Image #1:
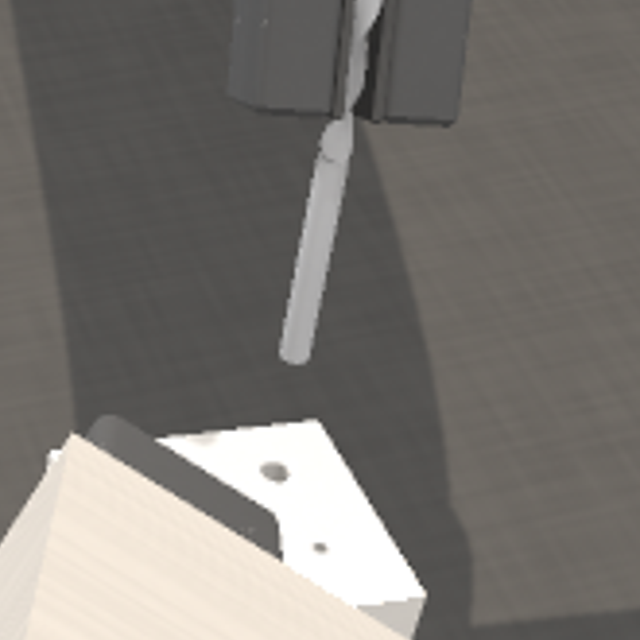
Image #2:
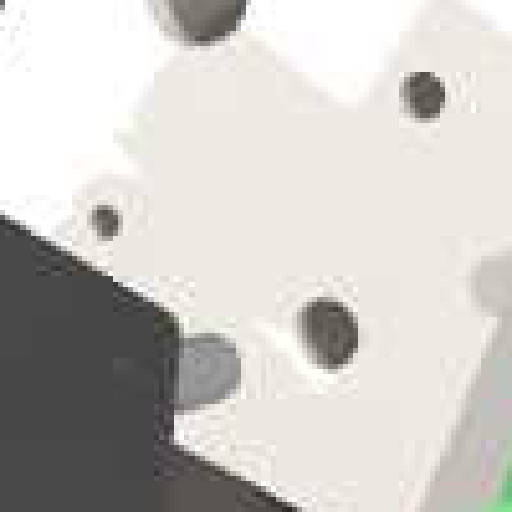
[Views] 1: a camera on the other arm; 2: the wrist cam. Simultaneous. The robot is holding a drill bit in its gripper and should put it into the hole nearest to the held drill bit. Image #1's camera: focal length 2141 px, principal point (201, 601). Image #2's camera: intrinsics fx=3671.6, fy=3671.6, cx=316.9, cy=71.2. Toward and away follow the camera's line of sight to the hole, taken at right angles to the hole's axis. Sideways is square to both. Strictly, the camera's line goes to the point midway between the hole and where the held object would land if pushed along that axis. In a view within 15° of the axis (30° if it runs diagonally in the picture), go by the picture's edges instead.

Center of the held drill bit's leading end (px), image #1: (293, 356)
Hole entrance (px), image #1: (275, 471)
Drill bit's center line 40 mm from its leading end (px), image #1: (354, 55)
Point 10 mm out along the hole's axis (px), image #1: (291, 408)
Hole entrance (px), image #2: (325, 334)
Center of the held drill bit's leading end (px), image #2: (211, 367)
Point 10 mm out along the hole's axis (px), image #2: (255, 361)
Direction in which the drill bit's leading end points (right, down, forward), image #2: [0.35, -0.03, 0.93]
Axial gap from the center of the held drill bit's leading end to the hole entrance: 0.018 m
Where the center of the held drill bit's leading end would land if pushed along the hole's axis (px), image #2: (339, 320)
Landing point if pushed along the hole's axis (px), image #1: (266, 470)

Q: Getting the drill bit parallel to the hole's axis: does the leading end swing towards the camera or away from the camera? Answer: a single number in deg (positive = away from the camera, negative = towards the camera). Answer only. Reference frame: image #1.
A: -1

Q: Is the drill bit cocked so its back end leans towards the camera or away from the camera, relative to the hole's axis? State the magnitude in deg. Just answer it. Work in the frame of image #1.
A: Towards, 1°

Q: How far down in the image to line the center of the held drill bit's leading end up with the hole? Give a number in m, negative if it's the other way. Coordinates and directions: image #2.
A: 0.000
